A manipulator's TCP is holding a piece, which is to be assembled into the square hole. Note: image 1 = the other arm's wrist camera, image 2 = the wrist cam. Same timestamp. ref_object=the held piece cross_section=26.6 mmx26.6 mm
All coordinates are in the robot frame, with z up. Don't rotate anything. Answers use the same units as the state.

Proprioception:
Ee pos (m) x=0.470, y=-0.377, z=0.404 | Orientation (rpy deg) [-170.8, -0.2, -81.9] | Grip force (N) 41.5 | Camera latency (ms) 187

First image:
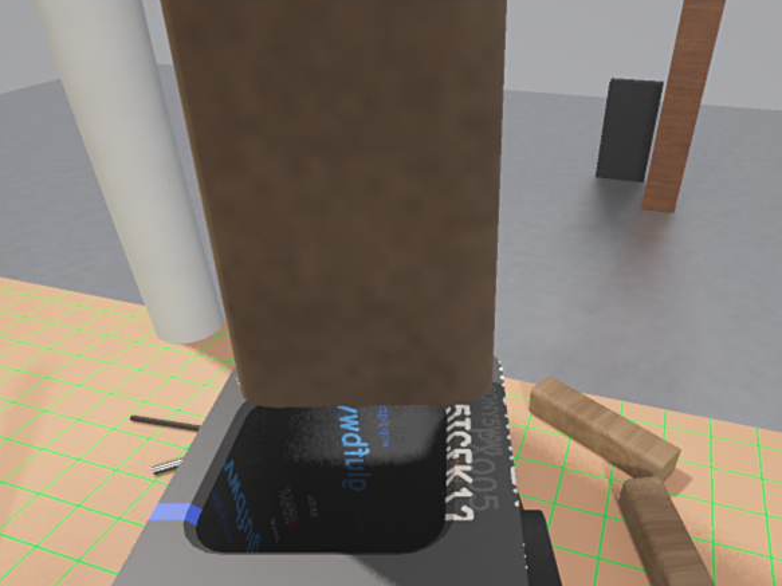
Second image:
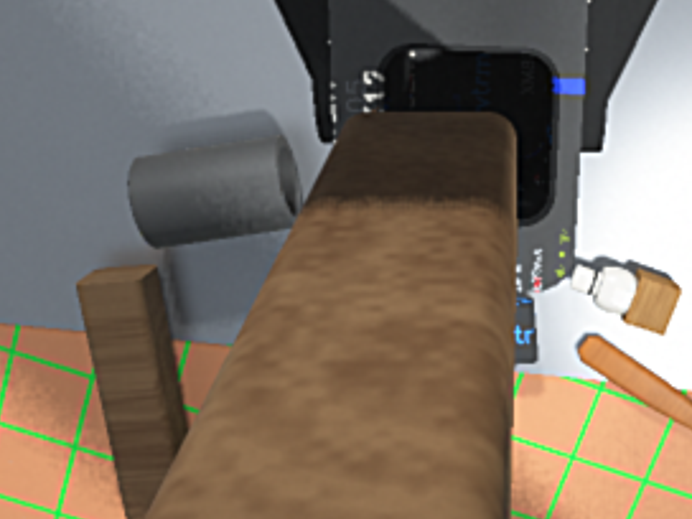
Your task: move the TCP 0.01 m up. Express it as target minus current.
x=0.000, y=0.000, z=0.010

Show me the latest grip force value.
41.5 N
